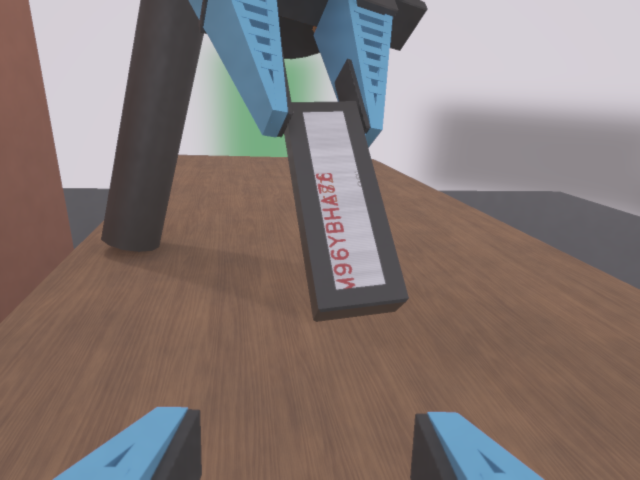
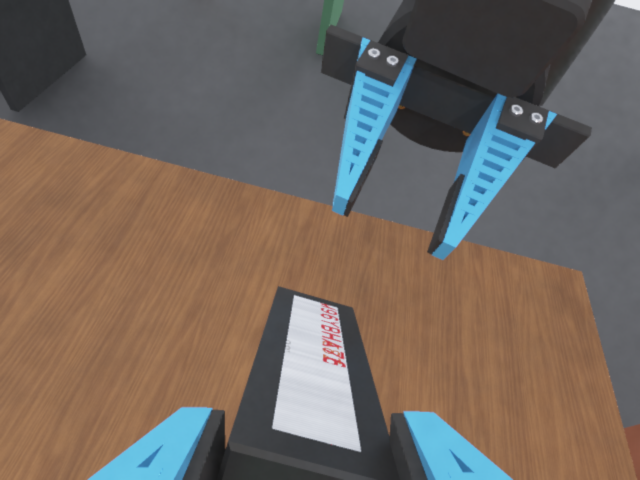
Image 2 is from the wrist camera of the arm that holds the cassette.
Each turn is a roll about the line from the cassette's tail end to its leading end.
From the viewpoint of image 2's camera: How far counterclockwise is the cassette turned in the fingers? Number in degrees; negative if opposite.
-15
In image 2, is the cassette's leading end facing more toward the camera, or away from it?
Away
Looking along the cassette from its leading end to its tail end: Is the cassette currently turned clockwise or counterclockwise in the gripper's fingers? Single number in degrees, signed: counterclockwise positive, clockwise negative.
15
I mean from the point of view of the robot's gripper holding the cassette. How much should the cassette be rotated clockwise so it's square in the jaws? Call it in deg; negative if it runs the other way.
-15
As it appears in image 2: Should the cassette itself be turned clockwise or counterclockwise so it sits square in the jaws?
Counterclockwise
